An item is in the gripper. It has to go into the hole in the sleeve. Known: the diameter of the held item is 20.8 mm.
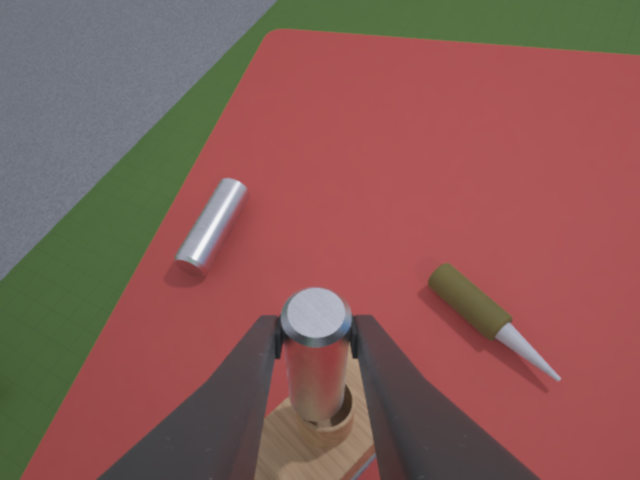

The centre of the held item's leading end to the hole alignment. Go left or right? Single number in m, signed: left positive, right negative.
-0.0034

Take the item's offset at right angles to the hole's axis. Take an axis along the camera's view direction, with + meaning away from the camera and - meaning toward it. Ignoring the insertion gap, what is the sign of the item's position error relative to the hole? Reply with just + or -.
+

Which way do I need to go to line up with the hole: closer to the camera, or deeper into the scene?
Closer to the camera.

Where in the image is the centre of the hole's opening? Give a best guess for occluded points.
(325, 400)

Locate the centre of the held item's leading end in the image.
(316, 396)

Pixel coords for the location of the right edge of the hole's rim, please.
(352, 400)

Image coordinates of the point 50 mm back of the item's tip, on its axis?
(316, 331)

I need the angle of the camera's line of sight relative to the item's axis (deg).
22 degrees

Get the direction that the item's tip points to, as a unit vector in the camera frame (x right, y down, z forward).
[0.00, 0.64, 0.76]

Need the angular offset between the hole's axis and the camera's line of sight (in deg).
22 degrees

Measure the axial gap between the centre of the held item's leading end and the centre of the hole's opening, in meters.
0.0016 m

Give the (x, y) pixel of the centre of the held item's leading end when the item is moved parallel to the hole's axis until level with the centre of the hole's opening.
(316, 398)
